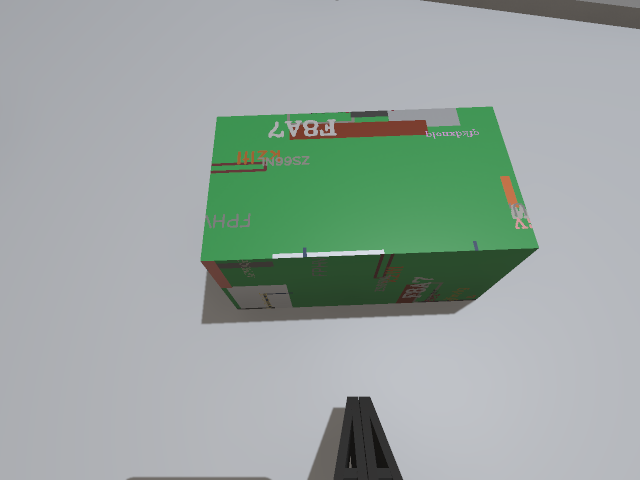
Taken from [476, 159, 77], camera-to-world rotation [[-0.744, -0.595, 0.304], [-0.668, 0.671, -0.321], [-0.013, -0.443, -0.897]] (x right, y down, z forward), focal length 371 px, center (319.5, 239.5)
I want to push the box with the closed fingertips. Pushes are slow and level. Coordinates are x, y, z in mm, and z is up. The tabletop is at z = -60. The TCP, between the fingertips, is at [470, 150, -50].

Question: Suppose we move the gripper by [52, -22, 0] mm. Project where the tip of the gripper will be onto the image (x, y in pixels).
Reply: [287, 262]

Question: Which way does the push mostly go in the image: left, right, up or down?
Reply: up

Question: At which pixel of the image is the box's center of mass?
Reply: [355, 215]

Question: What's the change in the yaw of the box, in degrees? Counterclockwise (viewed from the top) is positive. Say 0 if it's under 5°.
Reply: -20
